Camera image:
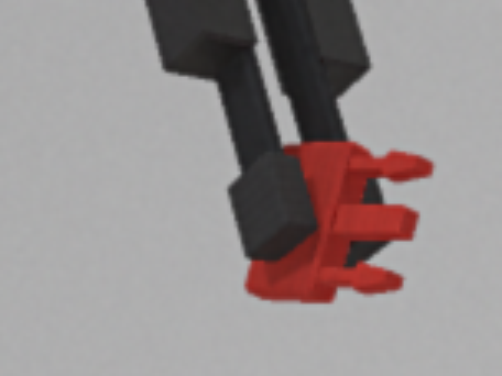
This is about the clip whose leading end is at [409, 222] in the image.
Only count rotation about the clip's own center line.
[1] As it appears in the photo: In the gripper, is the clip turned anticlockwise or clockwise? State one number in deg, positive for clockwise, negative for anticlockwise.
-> 14
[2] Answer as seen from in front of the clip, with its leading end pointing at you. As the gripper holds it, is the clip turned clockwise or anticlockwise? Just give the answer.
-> clockwise
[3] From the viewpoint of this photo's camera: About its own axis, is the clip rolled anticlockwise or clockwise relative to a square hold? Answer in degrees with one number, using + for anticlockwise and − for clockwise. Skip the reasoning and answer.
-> -14
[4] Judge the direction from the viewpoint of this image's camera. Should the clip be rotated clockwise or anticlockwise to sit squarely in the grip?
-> anticlockwise
